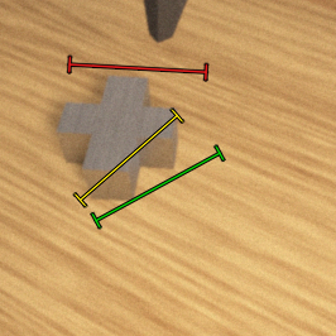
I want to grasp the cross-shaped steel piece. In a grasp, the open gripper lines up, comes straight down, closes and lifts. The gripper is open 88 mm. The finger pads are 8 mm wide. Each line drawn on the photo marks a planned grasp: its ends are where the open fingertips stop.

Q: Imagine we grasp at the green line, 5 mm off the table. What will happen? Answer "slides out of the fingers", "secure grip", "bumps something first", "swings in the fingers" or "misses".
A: slides out of the fingers
